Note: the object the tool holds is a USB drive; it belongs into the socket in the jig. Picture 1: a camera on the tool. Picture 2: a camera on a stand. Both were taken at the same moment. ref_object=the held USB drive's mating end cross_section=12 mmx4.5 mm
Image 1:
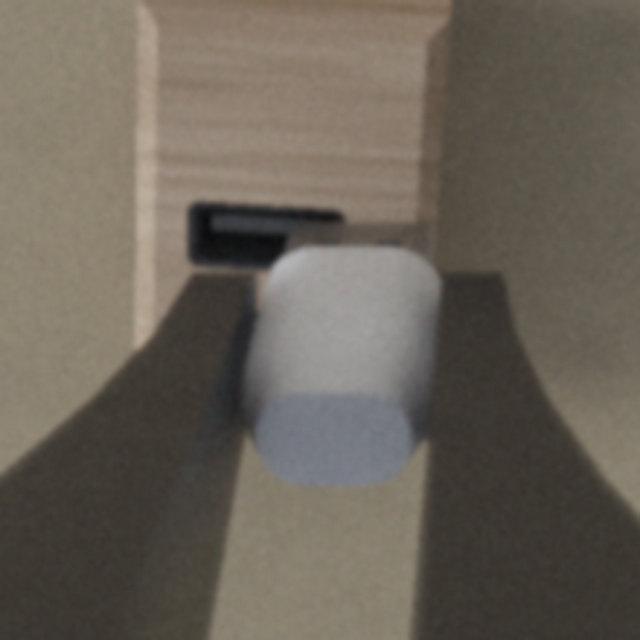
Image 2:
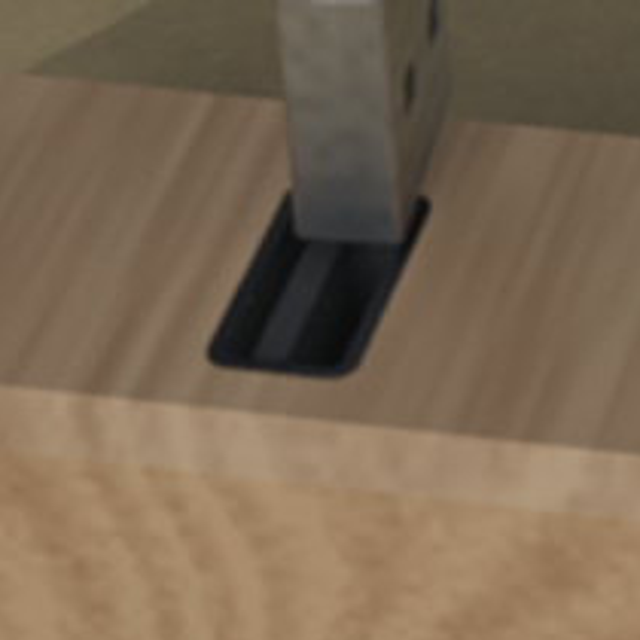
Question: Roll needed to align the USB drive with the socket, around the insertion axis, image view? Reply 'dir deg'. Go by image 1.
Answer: cw 4
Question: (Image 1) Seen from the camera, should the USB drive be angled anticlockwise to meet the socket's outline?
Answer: No
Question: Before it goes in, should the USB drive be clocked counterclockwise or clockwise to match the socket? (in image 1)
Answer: clockwise
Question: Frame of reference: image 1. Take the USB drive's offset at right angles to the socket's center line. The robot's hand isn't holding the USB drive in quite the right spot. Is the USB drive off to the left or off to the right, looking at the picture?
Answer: It's off to the right.
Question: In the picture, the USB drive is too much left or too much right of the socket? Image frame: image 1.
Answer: Too much right
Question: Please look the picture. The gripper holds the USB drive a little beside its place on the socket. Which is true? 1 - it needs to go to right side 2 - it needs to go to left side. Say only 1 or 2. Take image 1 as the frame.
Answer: 2
